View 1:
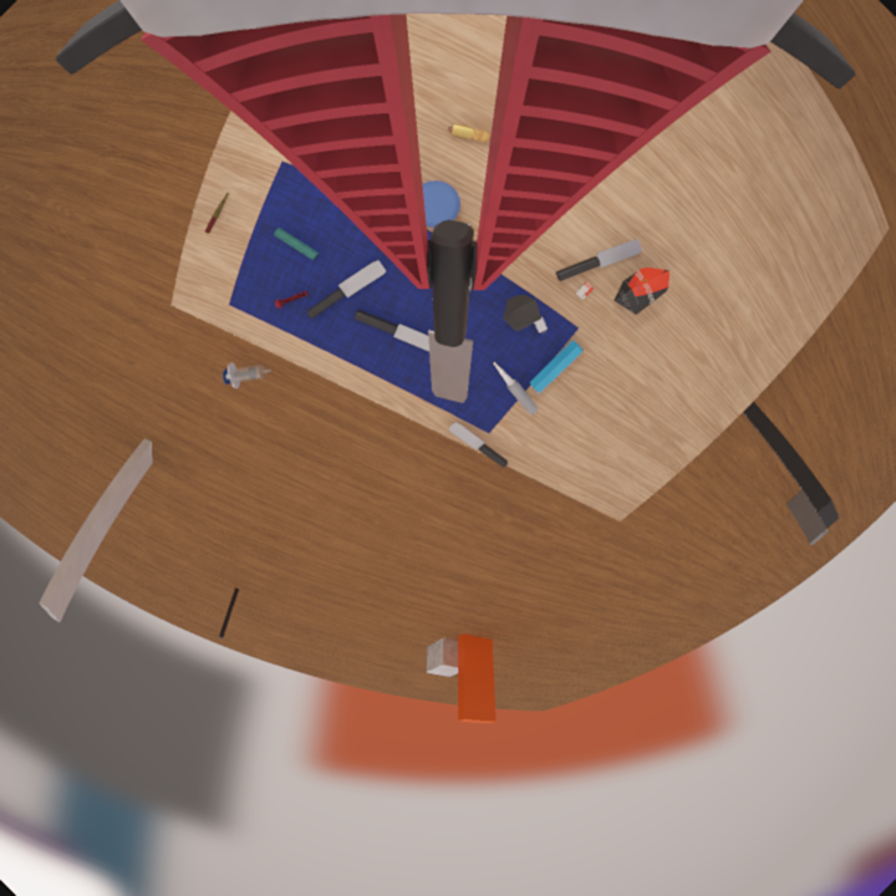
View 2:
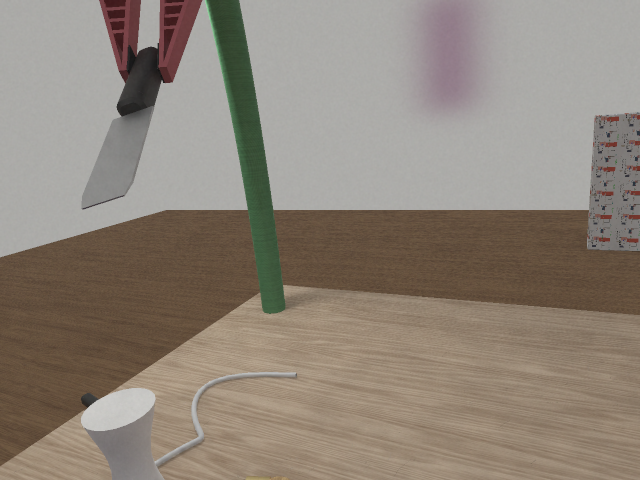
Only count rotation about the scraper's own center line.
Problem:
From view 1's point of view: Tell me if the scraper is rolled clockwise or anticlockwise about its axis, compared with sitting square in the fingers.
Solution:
Clockwise
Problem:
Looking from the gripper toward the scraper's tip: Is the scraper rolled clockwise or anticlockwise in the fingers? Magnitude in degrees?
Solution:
Clockwise, 14°
